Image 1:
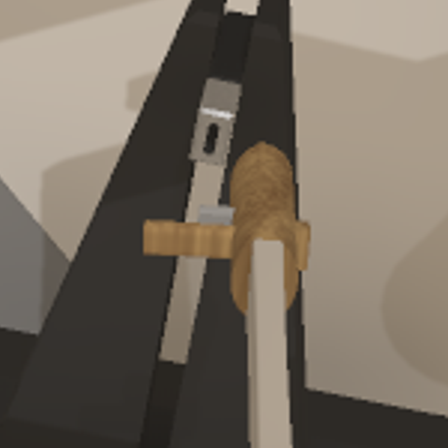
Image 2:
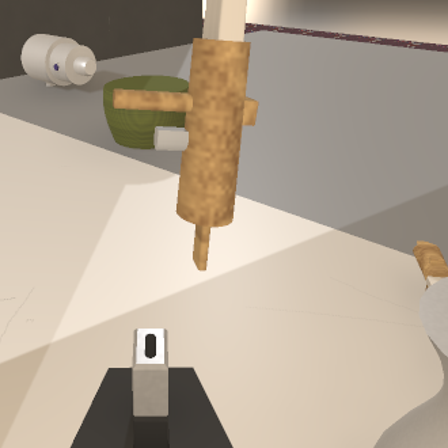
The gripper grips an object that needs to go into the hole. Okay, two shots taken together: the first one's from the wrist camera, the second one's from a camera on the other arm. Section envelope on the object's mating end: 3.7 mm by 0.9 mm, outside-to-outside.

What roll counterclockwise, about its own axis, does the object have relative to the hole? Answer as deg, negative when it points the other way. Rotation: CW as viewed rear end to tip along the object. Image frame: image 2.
7
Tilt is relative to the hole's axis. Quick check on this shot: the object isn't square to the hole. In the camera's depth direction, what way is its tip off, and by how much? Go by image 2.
Toward the camera, 9°
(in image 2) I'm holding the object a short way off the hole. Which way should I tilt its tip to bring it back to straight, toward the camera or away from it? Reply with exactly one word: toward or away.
away
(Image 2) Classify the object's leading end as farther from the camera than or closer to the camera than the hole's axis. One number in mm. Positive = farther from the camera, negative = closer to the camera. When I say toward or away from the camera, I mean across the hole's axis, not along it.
4.0
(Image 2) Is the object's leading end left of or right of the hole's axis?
right
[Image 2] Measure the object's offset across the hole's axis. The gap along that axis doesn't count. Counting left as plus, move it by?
5.0 mm
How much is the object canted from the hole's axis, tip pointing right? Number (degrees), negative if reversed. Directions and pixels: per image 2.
-4
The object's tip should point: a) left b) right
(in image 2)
b
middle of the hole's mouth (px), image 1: [211, 139]
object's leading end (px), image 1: [260, 159]
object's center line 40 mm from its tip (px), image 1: [268, 412]
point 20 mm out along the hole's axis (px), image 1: [182, 257]
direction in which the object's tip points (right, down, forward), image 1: [-0.03, -0.36, 0.93]
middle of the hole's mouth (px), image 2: [150, 345]
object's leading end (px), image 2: [199, 264]
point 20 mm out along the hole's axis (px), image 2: [148, 168]
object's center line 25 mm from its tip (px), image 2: [223, 17]
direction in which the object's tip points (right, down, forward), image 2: [-0.07, 0.96, 0.27]
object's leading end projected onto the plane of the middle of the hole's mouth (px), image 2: [197, 323]
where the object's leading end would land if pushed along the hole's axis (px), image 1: [267, 118]
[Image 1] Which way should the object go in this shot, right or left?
It should go left.
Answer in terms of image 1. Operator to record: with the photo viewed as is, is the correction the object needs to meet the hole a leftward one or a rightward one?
Leftward
